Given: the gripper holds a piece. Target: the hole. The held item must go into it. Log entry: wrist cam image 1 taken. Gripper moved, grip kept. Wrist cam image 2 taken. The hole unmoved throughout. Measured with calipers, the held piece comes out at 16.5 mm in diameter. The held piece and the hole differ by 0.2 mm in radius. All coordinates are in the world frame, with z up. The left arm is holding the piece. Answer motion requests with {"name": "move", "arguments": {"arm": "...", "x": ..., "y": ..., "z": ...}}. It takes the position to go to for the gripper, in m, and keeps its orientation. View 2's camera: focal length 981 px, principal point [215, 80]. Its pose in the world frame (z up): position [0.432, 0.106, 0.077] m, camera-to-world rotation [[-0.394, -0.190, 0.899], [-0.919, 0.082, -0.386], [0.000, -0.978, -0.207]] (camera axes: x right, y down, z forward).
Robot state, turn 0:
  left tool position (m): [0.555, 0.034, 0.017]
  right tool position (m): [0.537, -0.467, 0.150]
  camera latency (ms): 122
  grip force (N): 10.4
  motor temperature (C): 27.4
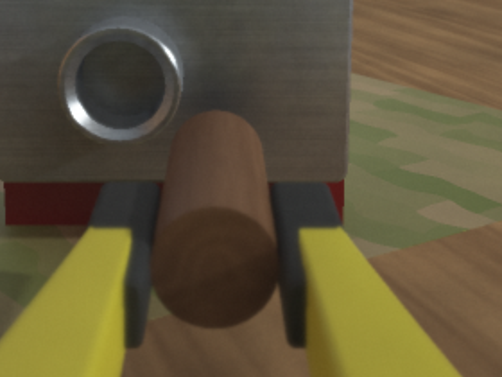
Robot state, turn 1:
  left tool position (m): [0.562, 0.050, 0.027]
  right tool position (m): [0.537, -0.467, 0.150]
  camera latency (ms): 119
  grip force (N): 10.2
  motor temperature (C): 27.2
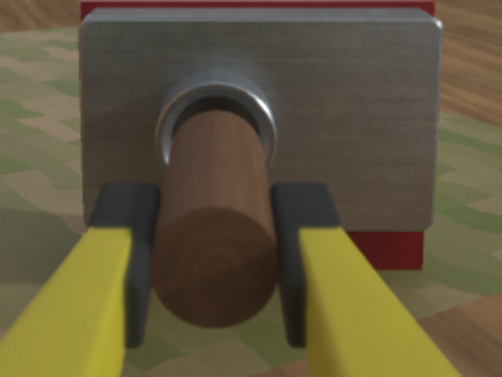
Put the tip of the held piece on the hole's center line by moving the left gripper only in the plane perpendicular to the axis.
{"name": "move", "arguments": {"arm": "left", "x": 0.562, "y": 0.050, "z": 0.027}}

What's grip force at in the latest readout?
10.2 N
